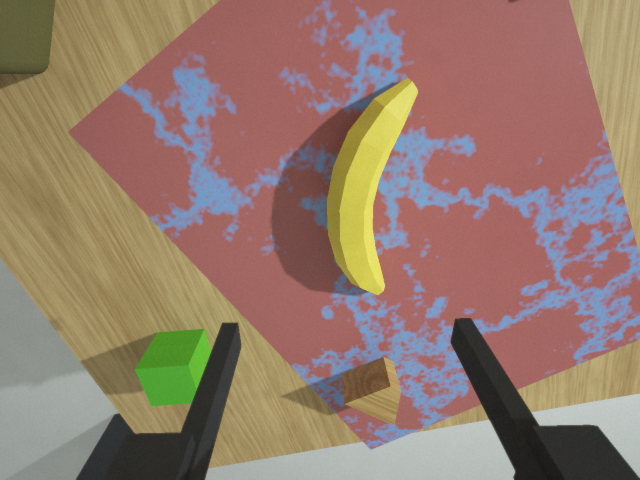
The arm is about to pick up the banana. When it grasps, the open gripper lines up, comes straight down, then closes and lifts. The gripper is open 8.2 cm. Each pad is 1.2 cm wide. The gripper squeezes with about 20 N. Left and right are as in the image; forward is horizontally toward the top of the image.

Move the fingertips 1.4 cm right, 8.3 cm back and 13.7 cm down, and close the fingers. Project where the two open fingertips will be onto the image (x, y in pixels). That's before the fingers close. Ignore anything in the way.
(298, 299) and (393, 297)

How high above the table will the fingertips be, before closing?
1.3 cm

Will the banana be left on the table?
Yes.
